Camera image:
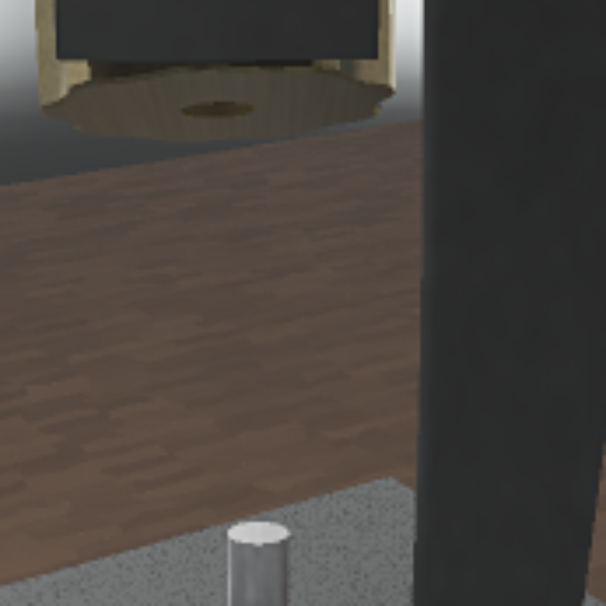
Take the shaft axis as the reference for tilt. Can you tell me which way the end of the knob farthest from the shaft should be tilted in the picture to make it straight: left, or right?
Right
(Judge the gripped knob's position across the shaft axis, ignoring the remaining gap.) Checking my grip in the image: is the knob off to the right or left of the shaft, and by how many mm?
Left, 3 mm
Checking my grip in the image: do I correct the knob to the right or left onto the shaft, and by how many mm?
Right, 3 mm
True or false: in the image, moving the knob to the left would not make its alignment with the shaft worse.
False
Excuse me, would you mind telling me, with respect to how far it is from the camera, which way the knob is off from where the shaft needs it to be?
Too near the camera
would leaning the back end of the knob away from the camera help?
no
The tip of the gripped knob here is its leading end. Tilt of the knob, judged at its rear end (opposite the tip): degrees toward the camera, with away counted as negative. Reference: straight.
-17°
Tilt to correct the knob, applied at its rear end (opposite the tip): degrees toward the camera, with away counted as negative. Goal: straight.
17°
